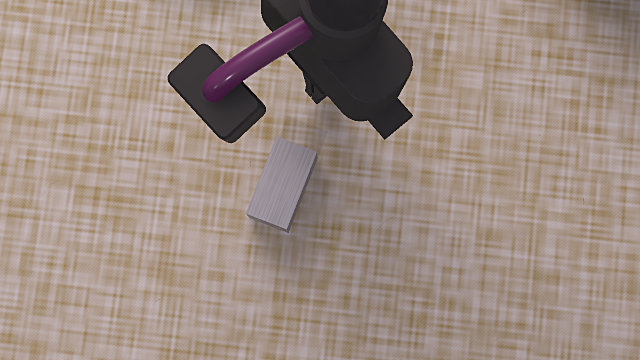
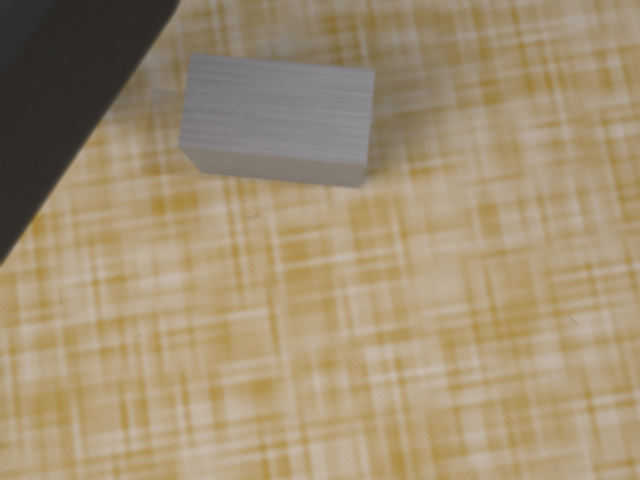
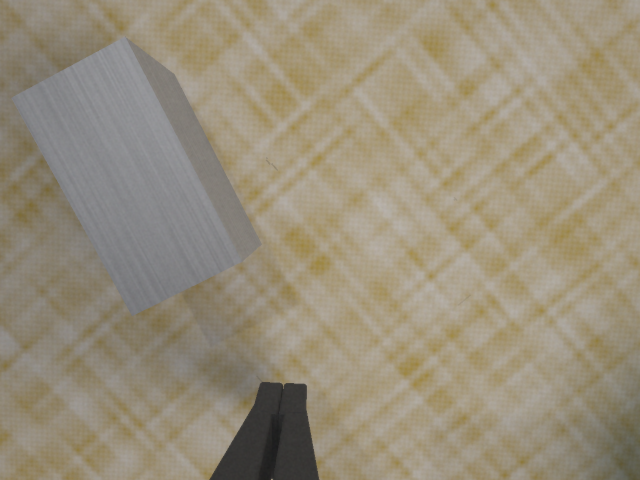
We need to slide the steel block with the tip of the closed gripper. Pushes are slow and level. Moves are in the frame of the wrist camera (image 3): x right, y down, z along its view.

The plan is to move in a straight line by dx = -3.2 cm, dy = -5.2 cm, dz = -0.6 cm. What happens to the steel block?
It slides, and turns clockwise by about 10° (seen from above).

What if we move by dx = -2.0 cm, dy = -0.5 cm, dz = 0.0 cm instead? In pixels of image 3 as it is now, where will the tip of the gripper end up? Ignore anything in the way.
(217, 396)
